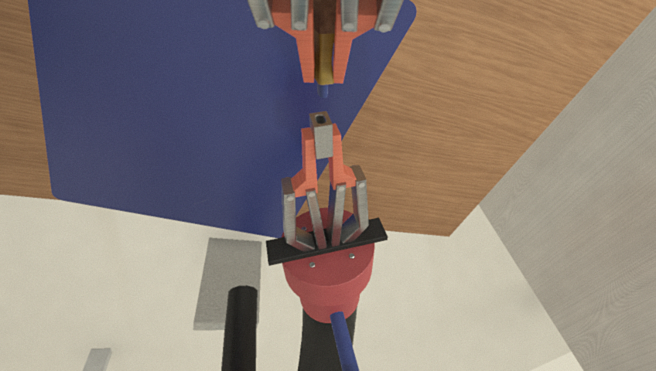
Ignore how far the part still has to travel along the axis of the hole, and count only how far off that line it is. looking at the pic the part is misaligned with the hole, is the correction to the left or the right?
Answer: to the left

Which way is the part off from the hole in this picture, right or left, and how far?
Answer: Right, 1.8 mm

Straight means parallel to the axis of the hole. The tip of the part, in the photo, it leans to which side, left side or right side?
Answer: left

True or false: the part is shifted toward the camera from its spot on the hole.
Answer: False

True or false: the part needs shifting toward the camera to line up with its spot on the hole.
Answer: True

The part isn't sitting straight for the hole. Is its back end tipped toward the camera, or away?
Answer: Away
